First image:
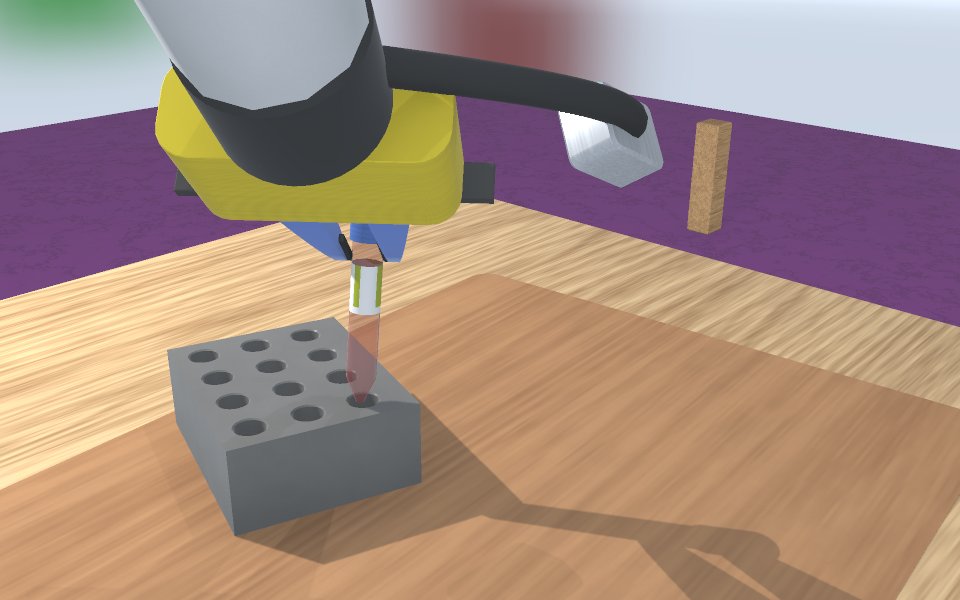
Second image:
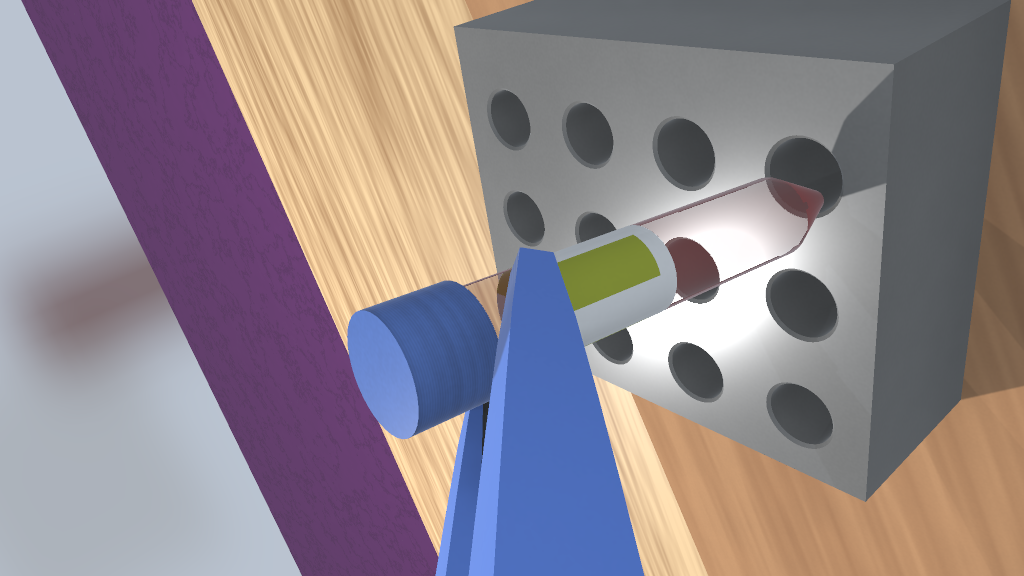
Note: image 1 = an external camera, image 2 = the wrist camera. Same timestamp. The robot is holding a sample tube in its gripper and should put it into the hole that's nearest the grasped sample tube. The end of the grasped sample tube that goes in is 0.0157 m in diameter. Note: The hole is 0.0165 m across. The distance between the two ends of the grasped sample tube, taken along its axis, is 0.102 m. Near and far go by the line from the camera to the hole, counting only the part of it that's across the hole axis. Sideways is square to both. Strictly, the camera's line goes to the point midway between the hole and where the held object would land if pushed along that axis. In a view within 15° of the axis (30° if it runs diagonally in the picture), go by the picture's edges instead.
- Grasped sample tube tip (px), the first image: (359, 401)
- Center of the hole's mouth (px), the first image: (363, 399)
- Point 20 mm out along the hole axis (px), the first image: (361, 365)
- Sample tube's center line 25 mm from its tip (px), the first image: (362, 356)
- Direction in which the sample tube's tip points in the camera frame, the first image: [-0.08, 0.95, 0.29]
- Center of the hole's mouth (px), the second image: (802, 177)
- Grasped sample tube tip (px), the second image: (815, 199)
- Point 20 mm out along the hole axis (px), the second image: (745, 213)
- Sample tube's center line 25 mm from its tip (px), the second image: (736, 231)
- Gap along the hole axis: 1.6 mm
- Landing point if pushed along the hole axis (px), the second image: (819, 196)
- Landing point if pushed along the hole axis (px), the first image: (360, 404)
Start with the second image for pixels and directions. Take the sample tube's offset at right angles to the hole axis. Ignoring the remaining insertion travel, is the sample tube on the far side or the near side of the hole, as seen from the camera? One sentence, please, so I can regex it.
It is on the near side.
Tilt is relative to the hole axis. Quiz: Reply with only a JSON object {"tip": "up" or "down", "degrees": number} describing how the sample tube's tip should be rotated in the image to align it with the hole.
{"tip": "up", "degrees": 7.3}
